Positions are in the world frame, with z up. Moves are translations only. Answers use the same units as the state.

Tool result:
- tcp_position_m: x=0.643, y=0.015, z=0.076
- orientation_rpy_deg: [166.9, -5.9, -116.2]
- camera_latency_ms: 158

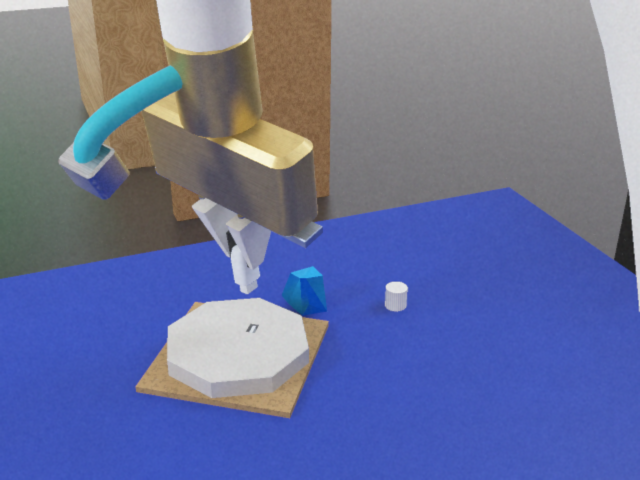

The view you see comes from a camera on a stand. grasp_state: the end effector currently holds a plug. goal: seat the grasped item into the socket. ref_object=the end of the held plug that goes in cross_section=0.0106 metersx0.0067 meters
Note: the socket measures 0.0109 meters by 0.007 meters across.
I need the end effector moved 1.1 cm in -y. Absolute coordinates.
x=0.643, y=0.004, z=0.076
